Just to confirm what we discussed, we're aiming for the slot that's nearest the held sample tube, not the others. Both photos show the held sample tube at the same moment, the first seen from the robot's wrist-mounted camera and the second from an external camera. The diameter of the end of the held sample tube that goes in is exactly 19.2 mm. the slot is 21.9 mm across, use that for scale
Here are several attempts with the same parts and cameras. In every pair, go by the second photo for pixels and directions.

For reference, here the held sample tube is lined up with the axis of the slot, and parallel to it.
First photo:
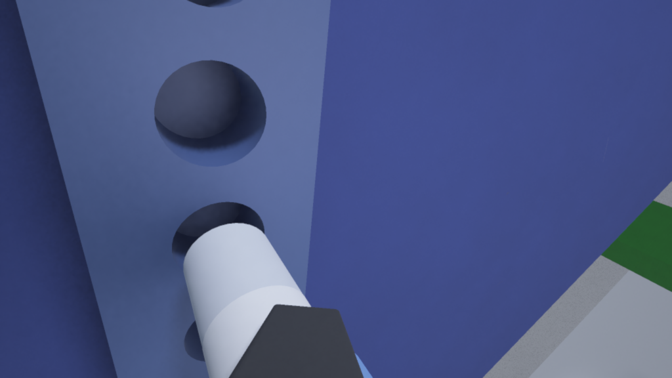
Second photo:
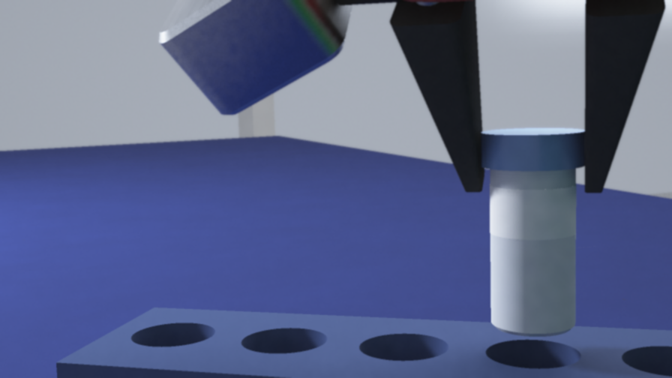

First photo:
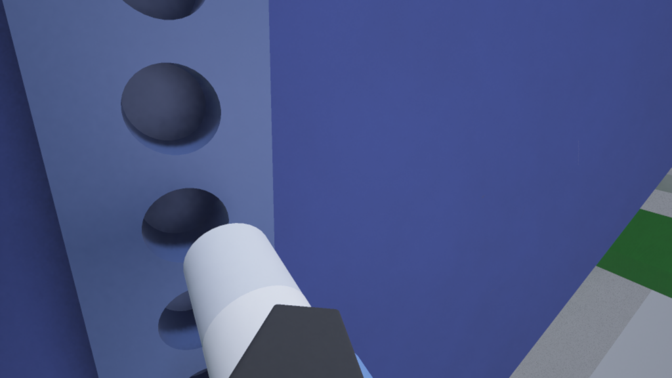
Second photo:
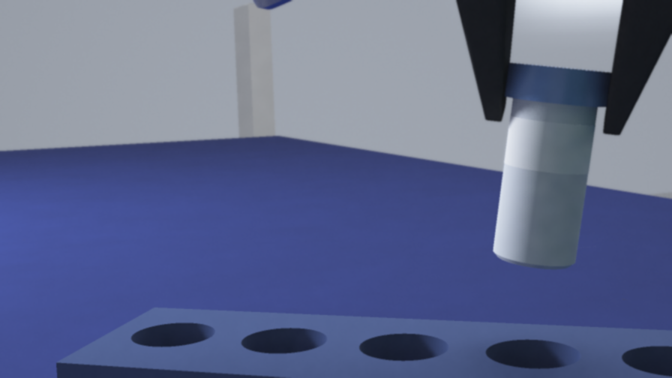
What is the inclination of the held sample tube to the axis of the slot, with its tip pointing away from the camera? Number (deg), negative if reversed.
+1
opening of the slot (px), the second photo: [532, 353]
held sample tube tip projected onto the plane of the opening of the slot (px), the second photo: [533, 346]

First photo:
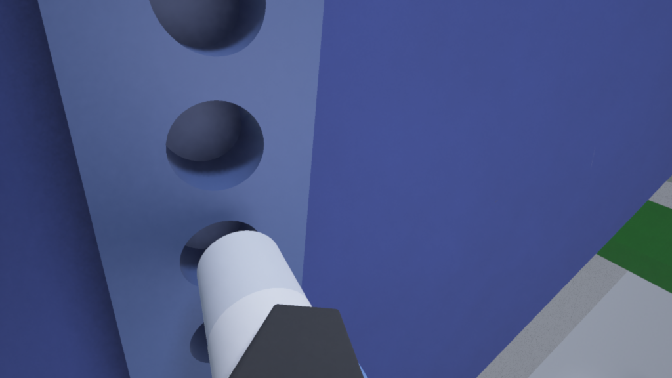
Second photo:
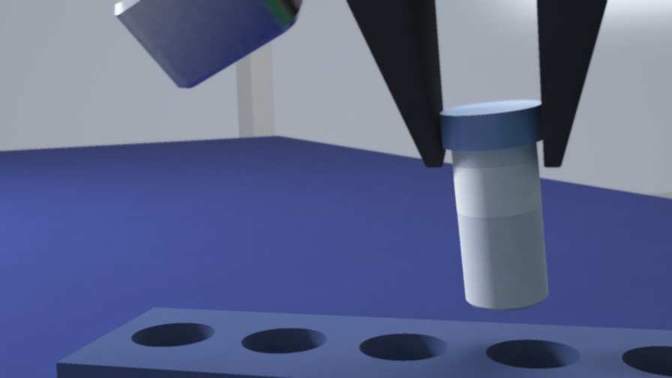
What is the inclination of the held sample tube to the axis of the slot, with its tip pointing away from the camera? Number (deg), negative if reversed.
+4
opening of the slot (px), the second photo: [532, 353]
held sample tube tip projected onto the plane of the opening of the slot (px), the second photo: [507, 350]
